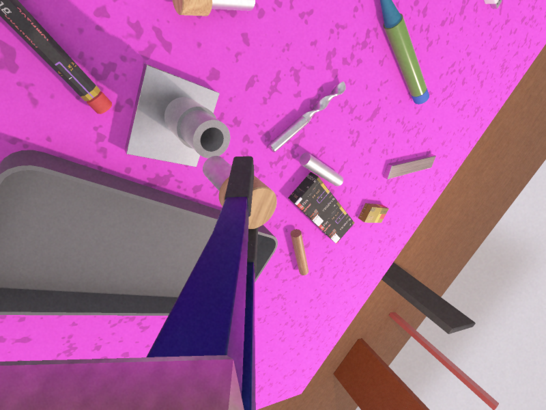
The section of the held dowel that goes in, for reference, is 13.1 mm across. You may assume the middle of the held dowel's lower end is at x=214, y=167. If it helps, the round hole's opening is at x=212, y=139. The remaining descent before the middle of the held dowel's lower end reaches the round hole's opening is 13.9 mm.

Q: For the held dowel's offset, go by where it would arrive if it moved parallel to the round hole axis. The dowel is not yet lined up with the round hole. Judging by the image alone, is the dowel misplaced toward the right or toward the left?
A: Toward the left
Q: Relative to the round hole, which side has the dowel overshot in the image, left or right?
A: Left
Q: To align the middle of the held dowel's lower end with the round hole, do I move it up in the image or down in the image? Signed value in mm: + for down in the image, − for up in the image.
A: -9.5
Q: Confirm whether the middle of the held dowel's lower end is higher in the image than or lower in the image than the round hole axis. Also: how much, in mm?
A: 9.5 mm lower
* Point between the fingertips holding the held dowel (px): x=246, y=194
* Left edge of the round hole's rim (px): x=200, y=142
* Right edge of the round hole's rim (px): x=223, y=137
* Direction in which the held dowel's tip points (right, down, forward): [-0.53, -0.47, 0.70]
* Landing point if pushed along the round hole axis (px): x=204, y=158
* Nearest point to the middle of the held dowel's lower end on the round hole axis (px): x=222, y=148
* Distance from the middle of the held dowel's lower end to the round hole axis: 11.1 mm
